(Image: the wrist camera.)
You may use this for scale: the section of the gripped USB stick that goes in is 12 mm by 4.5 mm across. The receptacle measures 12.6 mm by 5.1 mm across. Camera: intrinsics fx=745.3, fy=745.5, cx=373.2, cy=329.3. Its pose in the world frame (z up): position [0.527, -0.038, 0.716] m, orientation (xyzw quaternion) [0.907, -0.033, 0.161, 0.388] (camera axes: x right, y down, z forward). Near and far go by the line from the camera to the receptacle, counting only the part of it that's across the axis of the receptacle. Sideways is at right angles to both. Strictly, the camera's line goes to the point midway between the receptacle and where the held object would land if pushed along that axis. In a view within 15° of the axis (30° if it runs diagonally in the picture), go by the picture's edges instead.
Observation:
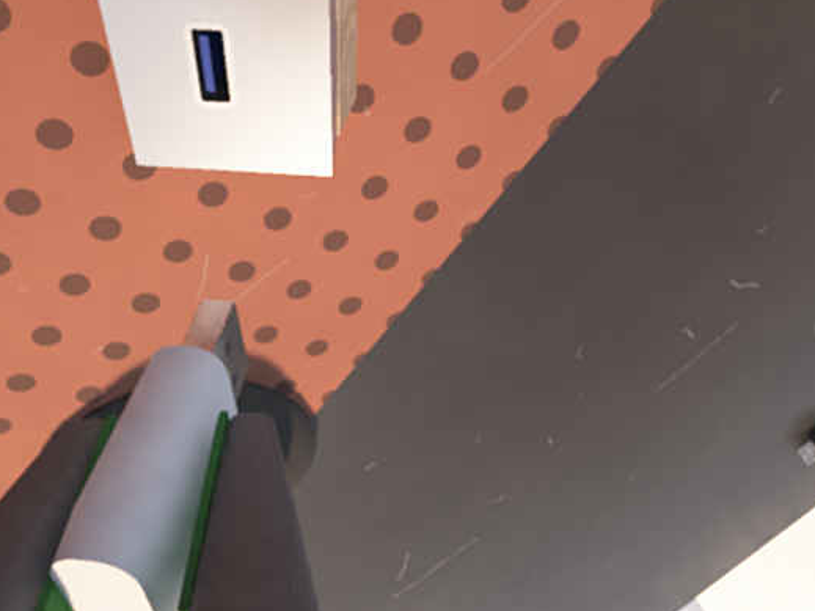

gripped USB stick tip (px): x=226, y=333
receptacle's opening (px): x=211, y=67
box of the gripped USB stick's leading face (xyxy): [202, 298, 249, 366]
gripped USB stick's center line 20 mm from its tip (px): x=178, y=448
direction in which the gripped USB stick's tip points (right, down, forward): [0.13, -0.66, 0.74]
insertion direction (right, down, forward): [0.05, -0.72, 0.69]
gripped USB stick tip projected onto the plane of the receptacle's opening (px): x=274, y=147
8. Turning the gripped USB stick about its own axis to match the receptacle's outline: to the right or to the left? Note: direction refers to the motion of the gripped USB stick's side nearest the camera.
right
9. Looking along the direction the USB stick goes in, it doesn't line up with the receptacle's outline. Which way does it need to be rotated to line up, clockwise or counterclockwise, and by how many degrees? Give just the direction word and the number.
clockwise 5
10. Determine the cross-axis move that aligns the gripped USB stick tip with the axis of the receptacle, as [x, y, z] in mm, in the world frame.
[-9.3, 14.3, -3.4]
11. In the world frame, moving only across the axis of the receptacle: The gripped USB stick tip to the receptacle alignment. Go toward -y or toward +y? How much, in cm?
1.43 cm +y
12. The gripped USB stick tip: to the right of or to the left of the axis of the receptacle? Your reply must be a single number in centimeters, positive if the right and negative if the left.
+1.40
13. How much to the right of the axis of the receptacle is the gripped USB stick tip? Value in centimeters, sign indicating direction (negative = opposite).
+1.40
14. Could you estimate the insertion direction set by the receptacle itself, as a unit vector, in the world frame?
[0.37, 0.01, -0.93]
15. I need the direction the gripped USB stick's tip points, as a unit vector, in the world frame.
[0.44, -0.07, -0.89]
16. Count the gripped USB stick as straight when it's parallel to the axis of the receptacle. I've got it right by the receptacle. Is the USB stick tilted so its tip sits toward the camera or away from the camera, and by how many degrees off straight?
Tip away from the camera, 3°
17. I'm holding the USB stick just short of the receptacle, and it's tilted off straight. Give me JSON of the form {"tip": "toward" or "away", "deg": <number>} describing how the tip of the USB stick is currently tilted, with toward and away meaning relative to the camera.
{"tip": "away", "deg": 3}
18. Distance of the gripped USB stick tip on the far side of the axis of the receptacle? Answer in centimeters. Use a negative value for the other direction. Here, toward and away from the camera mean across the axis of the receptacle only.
+1.02
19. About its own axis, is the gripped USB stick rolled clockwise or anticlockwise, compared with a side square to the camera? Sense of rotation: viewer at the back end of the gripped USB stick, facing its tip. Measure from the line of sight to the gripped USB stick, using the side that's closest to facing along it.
anticlockwise
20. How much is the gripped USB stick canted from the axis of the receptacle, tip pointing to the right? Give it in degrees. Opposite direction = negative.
+6
